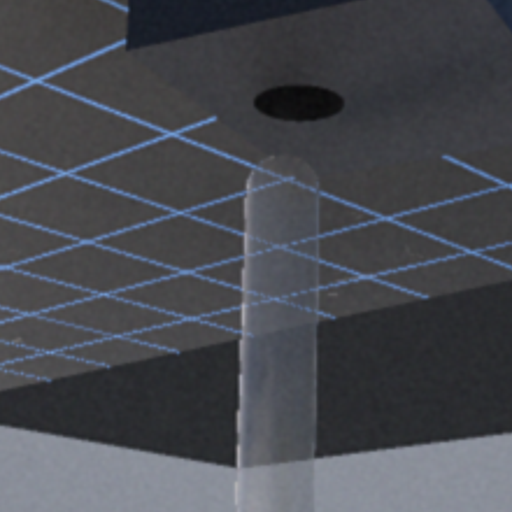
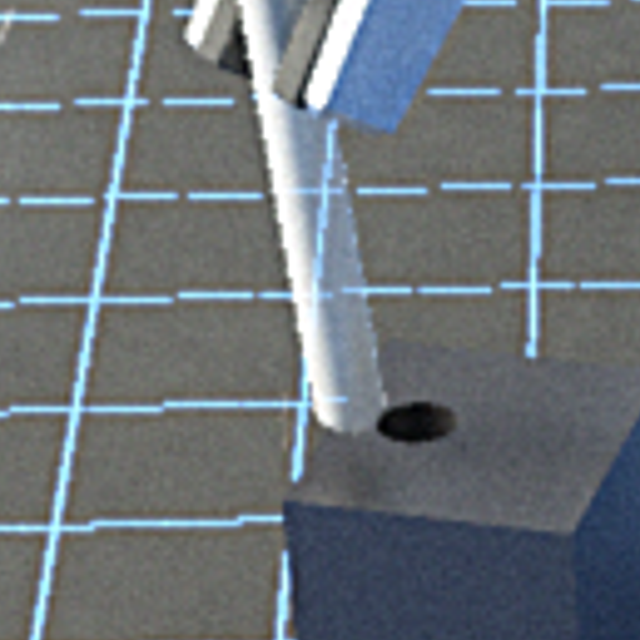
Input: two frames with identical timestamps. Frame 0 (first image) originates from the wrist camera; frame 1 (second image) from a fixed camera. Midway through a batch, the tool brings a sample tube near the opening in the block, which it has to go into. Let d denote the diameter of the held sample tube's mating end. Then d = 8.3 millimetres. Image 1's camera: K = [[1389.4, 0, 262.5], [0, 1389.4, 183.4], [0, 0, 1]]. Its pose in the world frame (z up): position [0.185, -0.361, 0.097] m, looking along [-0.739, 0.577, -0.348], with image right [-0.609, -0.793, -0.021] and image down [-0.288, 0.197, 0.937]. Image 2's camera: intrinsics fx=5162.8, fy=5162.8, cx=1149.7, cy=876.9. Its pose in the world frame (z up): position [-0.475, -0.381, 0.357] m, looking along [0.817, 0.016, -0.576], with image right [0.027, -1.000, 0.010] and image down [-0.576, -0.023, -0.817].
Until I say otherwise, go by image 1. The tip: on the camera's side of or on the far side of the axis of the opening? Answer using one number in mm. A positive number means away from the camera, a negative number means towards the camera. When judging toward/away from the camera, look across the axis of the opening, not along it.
8.8
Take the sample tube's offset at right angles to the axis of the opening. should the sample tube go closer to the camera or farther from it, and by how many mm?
closer to the camera, 8.8 mm
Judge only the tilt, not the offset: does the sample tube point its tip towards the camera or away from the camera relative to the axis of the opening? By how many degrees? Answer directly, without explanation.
towards, 5 degrees
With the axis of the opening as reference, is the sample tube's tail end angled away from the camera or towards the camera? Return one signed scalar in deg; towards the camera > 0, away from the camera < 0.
-5
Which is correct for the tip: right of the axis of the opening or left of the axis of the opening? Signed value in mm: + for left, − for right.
1.6
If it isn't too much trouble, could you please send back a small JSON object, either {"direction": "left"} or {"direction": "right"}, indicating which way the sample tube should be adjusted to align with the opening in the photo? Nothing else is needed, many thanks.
{"direction": "right"}
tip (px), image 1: (283, 156)
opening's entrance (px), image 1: (299, 103)
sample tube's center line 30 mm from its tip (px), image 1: (277, 422)
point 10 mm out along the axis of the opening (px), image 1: (297, 190)
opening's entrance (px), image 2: (417, 422)
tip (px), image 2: (354, 427)
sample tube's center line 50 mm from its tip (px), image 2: (290, 67)
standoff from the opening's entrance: 2.7 mm
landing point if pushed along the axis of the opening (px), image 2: (356, 446)
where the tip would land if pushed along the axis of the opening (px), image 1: (284, 134)
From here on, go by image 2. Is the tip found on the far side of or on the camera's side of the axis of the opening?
camera's side
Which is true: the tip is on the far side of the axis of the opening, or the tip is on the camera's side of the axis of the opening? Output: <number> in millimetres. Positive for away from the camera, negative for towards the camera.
-4.8
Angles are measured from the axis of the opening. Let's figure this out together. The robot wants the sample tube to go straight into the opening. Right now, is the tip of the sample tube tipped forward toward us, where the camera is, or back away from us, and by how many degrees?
Back away from us, 3 degrees.
